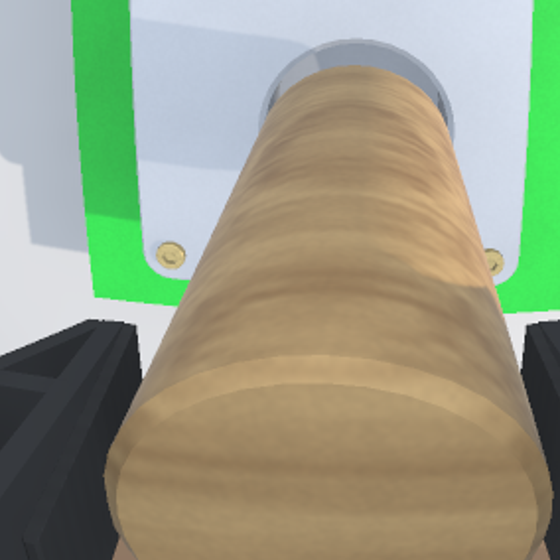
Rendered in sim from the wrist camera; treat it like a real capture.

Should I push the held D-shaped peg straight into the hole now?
Yes. It's lined up and straight, so slide it straight in.
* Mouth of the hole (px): x=356, y=134
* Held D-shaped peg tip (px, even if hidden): x=354, y=155
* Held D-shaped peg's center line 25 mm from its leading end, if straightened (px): x=349, y=223
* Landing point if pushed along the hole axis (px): x=356, y=134
